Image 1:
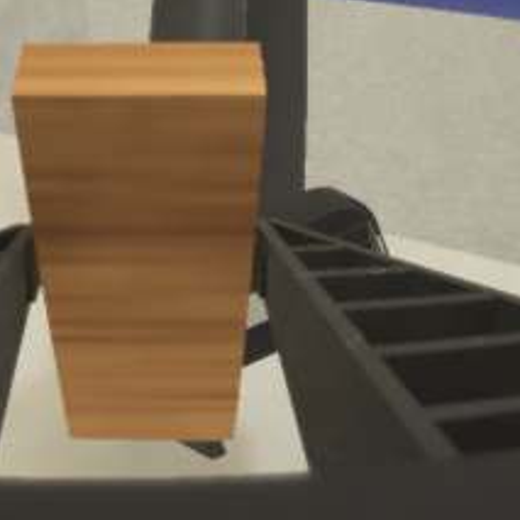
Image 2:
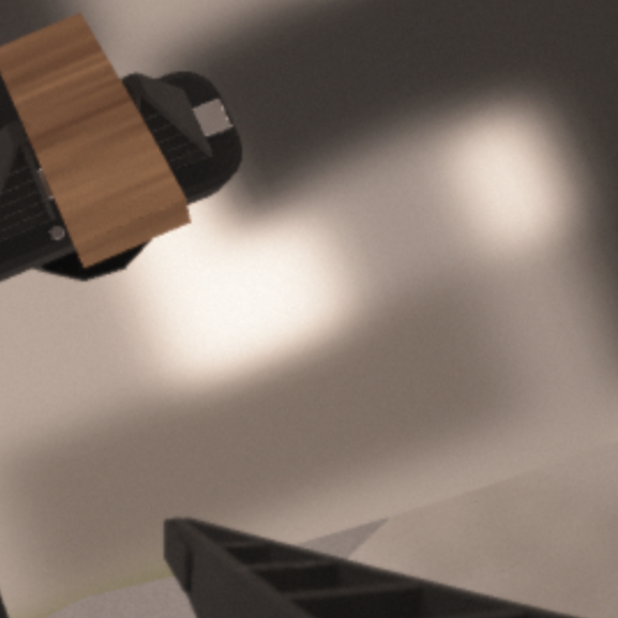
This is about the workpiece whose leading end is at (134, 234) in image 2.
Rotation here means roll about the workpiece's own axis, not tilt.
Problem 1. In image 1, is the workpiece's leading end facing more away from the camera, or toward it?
away
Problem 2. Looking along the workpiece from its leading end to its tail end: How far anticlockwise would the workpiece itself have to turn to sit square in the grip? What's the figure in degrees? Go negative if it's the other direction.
-2.3
